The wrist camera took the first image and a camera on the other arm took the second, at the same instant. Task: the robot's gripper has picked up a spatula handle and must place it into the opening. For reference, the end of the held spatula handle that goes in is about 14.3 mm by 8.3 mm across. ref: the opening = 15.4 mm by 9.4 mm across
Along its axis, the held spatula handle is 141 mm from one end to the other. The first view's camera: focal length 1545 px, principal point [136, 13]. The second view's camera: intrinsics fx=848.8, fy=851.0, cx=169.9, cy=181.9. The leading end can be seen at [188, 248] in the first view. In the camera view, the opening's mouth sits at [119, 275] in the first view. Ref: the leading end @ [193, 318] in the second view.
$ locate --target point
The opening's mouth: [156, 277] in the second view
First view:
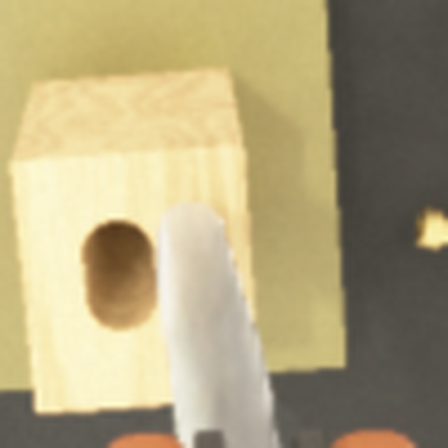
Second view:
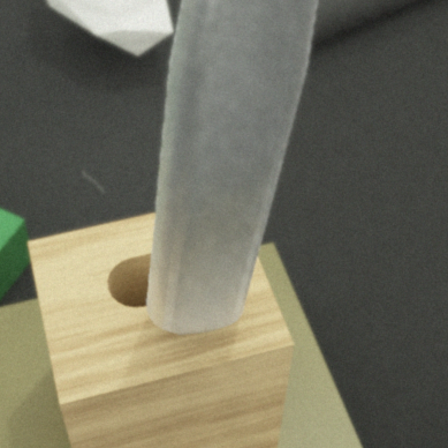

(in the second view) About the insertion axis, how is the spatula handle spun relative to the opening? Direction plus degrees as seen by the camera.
CW 5°
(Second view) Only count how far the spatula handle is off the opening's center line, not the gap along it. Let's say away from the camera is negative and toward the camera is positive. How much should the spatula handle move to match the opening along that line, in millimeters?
-8.1 mm
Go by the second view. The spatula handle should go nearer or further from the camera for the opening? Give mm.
Further, 8.1 mm.
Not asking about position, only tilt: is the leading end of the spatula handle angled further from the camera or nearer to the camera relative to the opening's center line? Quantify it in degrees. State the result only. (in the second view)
further, 1°
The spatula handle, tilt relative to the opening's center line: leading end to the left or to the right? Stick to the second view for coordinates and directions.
left
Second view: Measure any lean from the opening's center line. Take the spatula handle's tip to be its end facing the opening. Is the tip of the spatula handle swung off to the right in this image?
No.
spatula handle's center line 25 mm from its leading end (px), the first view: [201, 309]
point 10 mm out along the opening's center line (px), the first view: [117, 307]
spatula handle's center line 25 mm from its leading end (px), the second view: [211, 216]
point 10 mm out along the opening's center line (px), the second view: [153, 238]
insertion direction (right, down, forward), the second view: [0.03, 0.65, 0.76]
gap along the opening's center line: 0.6 mm
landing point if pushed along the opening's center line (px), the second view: [193, 320]
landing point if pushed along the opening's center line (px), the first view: [188, 246]
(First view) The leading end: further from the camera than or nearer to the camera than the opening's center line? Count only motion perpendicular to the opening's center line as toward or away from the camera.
nearer
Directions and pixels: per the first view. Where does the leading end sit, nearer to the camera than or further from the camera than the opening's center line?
nearer
